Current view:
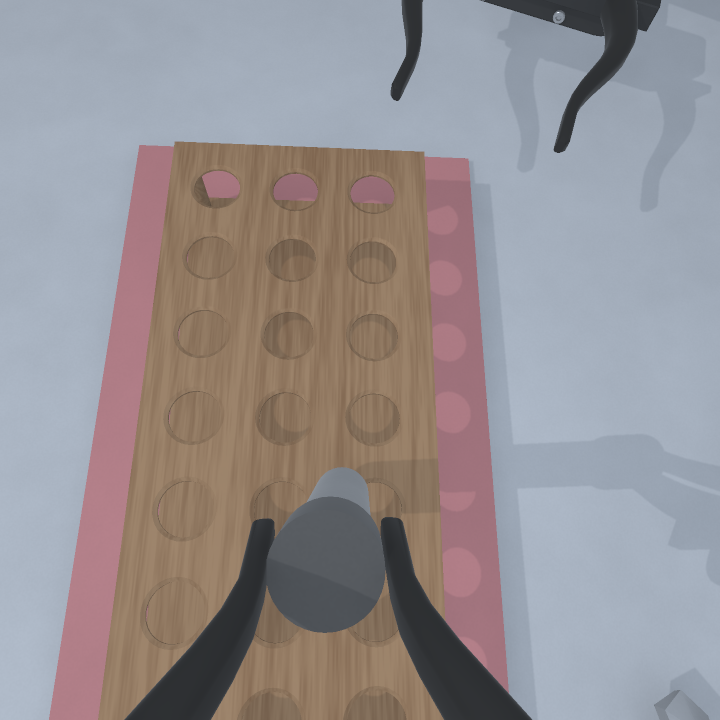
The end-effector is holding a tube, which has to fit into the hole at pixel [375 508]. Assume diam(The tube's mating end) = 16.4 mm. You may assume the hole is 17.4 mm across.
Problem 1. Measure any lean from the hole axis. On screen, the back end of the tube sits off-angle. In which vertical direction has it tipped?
Down
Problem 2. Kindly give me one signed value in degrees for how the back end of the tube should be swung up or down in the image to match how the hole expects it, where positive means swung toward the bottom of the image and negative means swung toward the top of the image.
-15°
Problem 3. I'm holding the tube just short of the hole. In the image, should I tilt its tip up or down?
Down
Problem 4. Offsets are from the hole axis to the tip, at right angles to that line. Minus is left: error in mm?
-11.1 mm
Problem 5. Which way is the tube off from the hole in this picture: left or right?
left
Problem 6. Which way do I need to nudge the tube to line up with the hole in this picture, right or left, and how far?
Right, 11.1 mm
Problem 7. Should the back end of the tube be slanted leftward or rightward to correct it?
It should be slanted rightward.
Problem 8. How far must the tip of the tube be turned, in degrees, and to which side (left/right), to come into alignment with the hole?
3 degrees, left
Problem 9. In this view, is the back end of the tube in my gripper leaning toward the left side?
Yes
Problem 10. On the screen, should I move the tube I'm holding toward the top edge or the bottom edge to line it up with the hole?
bottom
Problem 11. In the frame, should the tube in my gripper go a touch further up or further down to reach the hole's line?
down
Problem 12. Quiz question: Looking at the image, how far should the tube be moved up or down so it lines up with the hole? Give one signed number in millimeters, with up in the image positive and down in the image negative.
-3.7 mm
